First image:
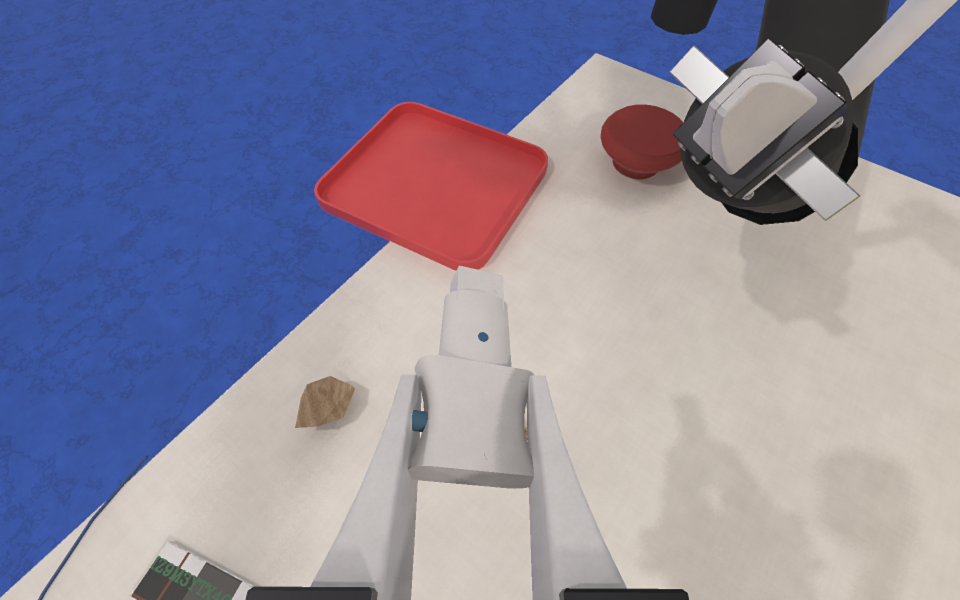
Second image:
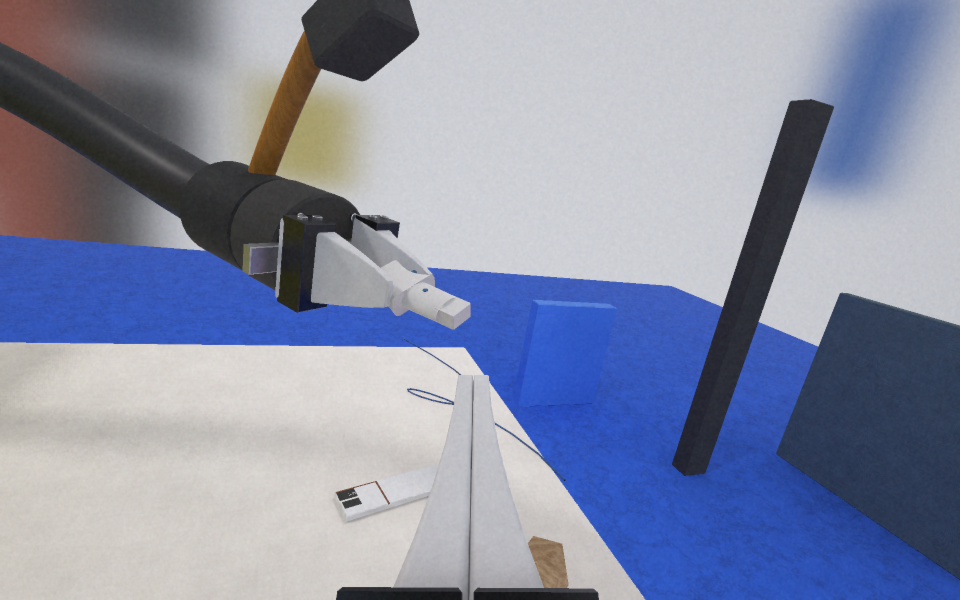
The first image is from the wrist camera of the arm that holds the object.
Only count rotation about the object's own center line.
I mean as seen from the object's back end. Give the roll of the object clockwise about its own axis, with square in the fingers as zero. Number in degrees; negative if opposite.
19.3
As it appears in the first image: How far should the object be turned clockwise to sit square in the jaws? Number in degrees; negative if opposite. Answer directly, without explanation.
-19.3
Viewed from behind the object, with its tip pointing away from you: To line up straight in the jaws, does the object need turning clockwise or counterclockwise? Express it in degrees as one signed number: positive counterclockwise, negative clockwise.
19.3
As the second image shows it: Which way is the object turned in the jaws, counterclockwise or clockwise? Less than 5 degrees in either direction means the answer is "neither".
counterclockwise
